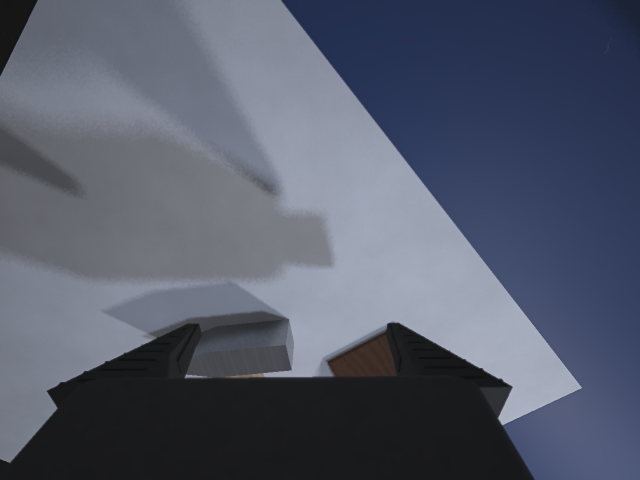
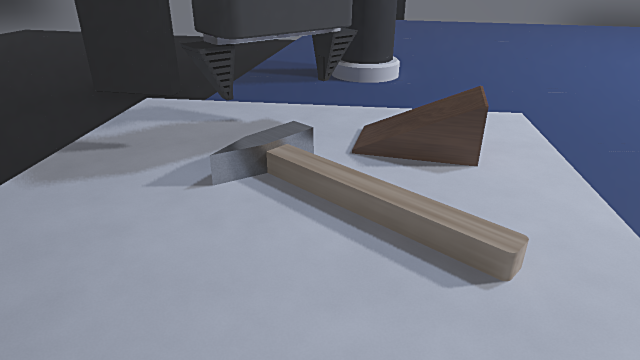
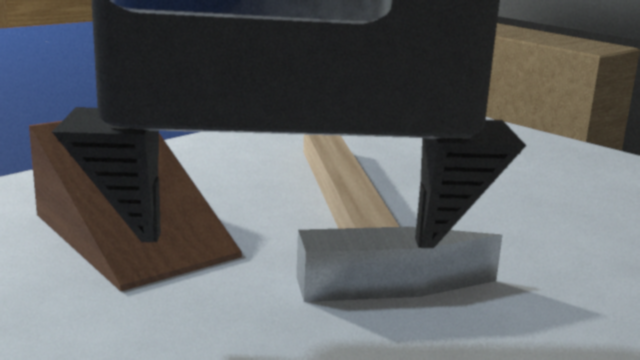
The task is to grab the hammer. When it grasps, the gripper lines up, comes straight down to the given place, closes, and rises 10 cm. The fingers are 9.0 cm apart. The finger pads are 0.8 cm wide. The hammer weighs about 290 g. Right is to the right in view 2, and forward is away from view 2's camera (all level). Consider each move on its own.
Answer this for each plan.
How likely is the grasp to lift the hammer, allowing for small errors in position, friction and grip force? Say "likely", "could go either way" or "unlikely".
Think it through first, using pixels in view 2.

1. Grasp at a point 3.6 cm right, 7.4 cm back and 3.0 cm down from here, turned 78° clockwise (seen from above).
Open fingertips: (276, 143) and (376, 175)
Their height above the table: 1.0 cm
Way in: a finger hits the hammer at (278, 128).
Answer: unlikely

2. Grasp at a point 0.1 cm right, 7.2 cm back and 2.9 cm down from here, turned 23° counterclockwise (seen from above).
Open fingertips: (234, 180) and (304, 135)
Their height above the table: 1.1 cm
Way in: clear.
The fingers overlap it by 1.1 cm from their tips.
Width at the pads: 6.0 cm
Once gripped, the pads press on it about 20° from head-on.
Weight: about 290 g
Center of mass: (280, 154), 0.7 cm horizontally from the middle of where it's gripped
The pads can hold that.
Answer: likely
